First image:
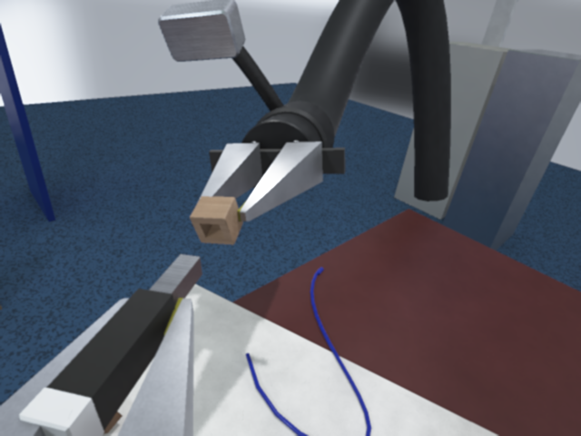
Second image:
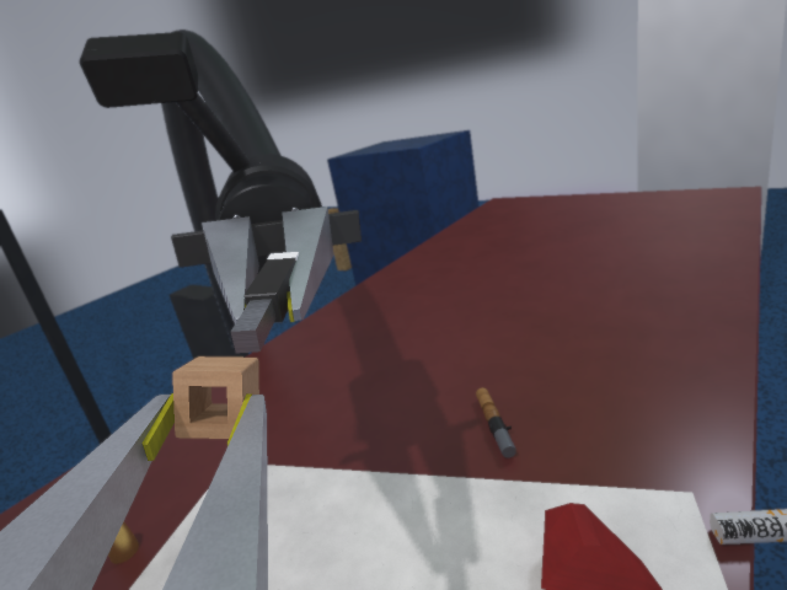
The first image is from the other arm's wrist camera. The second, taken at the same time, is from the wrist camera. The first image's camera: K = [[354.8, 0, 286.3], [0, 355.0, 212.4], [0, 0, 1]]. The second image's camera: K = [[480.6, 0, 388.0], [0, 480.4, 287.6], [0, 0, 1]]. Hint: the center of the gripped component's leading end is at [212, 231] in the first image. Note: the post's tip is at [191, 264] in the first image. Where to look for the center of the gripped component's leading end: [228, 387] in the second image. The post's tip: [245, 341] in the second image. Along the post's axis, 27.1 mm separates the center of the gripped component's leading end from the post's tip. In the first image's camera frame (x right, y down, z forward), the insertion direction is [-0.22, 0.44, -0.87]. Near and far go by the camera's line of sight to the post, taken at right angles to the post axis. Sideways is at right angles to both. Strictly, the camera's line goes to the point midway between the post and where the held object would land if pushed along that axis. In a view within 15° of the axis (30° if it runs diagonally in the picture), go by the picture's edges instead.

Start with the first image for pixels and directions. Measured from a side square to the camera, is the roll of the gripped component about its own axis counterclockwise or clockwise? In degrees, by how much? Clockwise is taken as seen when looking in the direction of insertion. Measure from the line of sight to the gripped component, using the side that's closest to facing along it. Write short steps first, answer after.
Across its leading end, its midline runs from [195, 230] to [229, 232]
Square to the camera, that would run from [194, 223] to [229, 239]
So it's rolled about 34° clockwise
=> 34 degrees clockwise
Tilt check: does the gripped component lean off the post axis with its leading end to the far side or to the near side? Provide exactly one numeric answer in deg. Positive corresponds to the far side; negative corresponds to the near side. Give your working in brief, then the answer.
Leading end at [212, 231]
10 mm back along its center line: [219, 216]
If it were straight, that would be at [220, 221]
The difference has a component of 3.8 px to the near side
At about 1.61 px/mm, that's 3.8 / 1.61 = 2.4 mm
Its rear end leans asin(2.4 / 10) = 14° that way, so its leading end points to the far side
=> +14
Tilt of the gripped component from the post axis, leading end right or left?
right
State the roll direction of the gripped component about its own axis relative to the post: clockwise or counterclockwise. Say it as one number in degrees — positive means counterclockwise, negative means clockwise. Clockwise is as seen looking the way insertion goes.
-5
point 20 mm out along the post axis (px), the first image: [211, 239]
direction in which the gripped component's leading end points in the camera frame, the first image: [-0.21, 0.69, -0.69]
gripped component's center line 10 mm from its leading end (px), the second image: [215, 398]
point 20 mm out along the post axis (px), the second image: [227, 374]
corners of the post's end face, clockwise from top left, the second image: [230, 331], [255, 329], [260, 351], [235, 353]
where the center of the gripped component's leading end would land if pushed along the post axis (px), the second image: [252, 340]
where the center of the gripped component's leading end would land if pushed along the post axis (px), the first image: [185, 263]
